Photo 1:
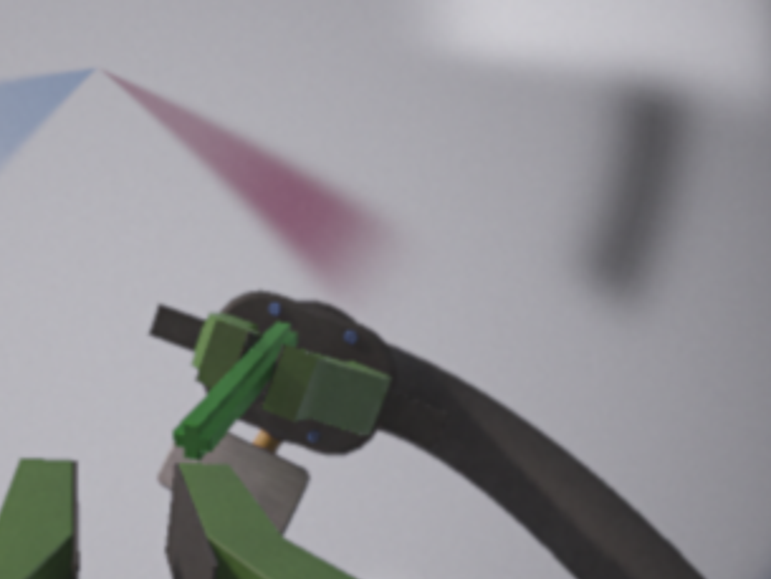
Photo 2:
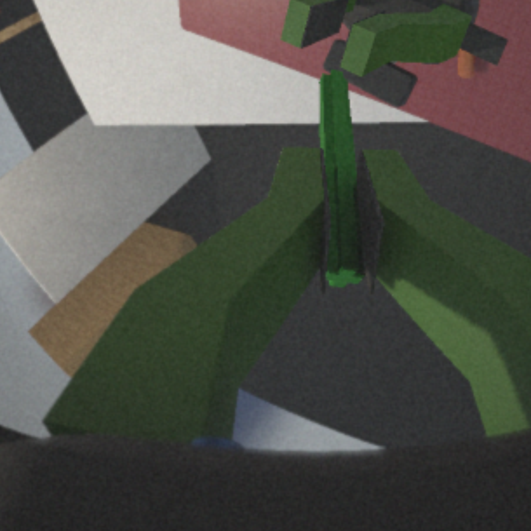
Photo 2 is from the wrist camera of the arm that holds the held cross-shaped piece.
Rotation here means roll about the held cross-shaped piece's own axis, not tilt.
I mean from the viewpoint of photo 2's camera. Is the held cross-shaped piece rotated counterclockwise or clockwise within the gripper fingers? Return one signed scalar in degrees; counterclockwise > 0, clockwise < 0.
-14.5

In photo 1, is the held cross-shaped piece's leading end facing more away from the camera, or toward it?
toward

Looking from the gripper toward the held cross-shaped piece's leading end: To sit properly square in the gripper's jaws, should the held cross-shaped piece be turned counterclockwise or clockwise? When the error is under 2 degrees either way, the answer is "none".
counterclockwise
